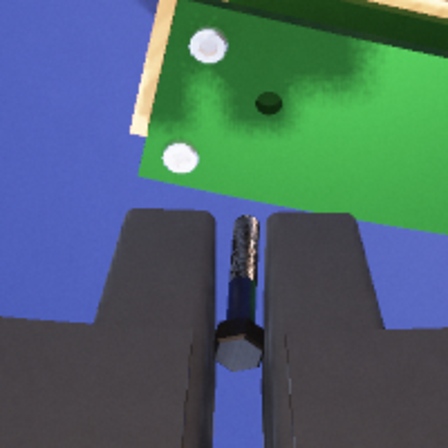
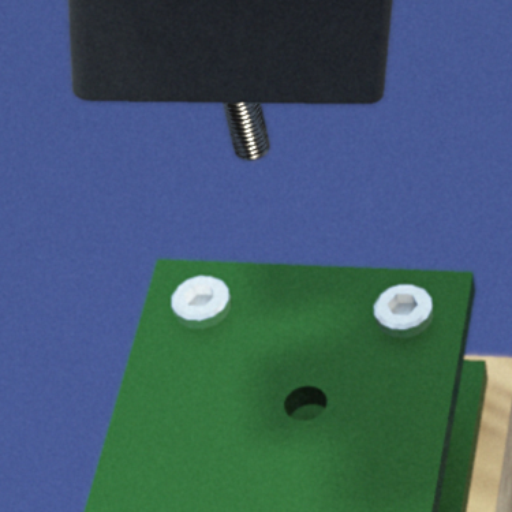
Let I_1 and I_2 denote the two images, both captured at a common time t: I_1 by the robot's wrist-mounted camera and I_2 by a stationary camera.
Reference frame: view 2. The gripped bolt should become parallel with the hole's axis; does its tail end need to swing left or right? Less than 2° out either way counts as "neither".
neither
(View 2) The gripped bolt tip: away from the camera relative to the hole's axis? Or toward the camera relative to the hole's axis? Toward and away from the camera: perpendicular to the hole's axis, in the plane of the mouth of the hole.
away
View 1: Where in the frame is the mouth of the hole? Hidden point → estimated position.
[269, 103]
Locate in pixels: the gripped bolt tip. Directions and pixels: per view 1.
[246, 224]
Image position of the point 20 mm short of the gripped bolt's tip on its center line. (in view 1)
[239, 346]
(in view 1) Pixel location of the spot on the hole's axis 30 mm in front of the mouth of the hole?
[273, 231]
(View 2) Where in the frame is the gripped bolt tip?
[252, 148]
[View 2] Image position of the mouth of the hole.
[305, 403]
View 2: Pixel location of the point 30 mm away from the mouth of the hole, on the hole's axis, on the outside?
[248, 167]
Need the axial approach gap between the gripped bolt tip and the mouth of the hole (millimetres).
29 mm
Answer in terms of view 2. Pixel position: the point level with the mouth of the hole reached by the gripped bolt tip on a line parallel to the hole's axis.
[306, 376]
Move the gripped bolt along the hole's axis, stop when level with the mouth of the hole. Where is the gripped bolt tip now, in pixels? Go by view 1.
[248, 101]
